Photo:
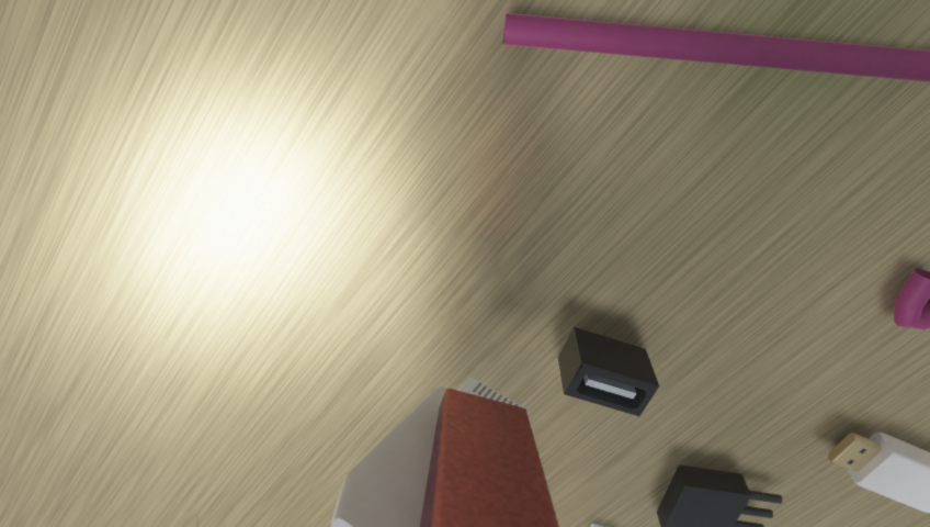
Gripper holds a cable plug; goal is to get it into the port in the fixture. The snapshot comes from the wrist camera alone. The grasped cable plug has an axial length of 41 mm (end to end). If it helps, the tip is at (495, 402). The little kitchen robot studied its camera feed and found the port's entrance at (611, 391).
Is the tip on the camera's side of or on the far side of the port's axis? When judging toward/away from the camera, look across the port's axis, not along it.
camera's side

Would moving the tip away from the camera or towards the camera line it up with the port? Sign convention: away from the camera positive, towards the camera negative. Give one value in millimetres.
5.4

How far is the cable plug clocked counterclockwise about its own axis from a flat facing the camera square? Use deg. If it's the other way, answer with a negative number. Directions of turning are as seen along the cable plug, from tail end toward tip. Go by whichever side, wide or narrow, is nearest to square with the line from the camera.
12

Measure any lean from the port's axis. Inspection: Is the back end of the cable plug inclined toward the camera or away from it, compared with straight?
The back end is inclined 17° toward the camera.

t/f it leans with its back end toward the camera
true

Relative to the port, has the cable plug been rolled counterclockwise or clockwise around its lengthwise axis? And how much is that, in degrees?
counterclockwise, 1°

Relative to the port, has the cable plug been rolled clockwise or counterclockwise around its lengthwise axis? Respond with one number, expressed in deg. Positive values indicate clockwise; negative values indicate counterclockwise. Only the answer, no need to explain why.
-1

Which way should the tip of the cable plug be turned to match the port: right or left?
Left

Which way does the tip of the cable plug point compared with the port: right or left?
Right

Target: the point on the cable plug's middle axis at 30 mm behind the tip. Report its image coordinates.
(415, 503)

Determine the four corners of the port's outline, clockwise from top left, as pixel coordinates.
(586, 372), (648, 391), (636, 410), (574, 392)

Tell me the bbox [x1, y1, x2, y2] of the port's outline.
[574, 372, 648, 410]

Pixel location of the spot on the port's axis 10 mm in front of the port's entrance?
(621, 430)

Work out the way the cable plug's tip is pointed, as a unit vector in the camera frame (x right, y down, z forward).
[0.41, -0.25, 0.88]

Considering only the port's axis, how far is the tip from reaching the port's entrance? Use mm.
5.3 mm

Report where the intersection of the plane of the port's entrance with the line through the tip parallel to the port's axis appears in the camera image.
(495, 382)
